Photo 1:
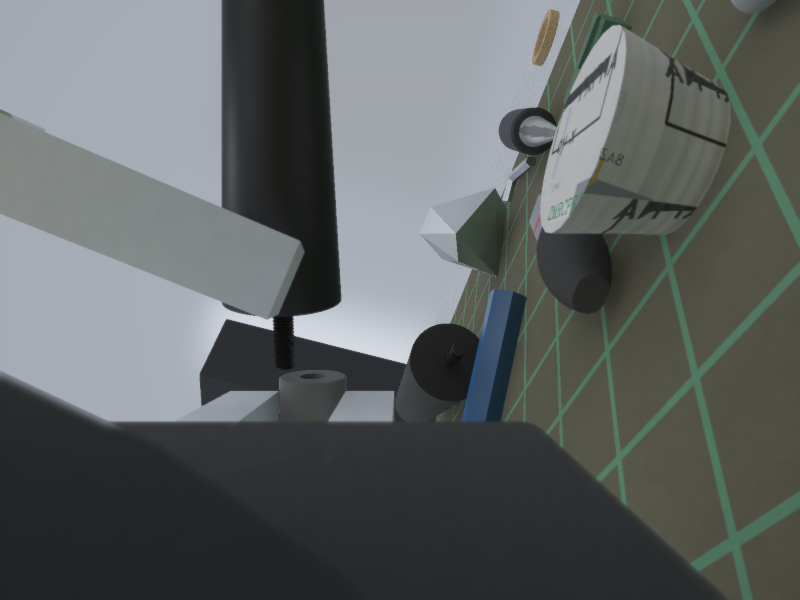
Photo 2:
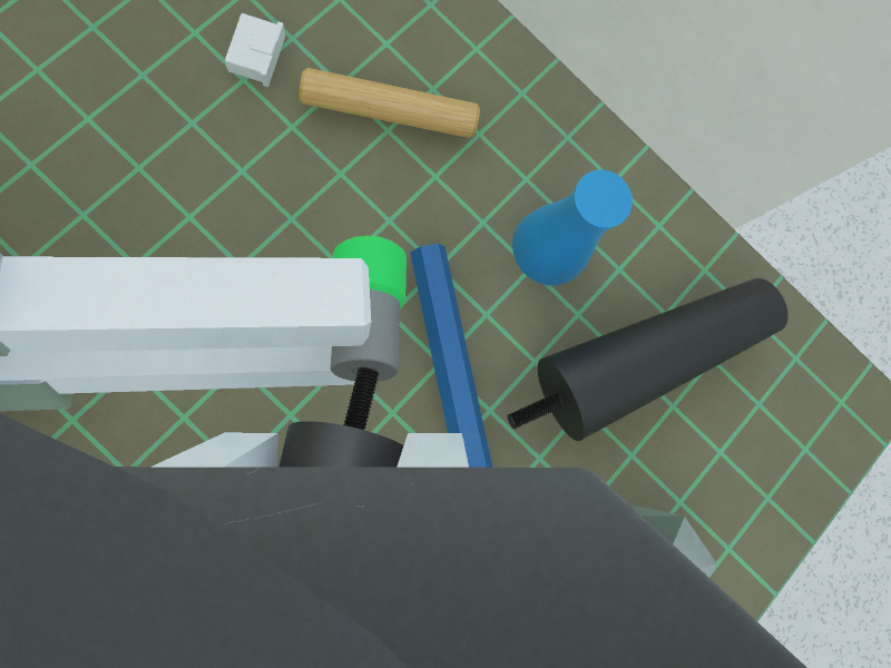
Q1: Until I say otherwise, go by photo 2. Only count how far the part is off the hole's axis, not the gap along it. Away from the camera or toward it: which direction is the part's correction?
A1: Away from the camera.
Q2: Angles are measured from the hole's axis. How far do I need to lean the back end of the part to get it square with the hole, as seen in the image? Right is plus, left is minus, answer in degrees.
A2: 11°
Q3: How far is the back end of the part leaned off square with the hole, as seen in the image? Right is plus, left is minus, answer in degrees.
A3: -11°
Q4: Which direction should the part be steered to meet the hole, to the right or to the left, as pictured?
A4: It should be steered to the left.
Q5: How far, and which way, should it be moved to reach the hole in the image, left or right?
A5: 1.2 mm left
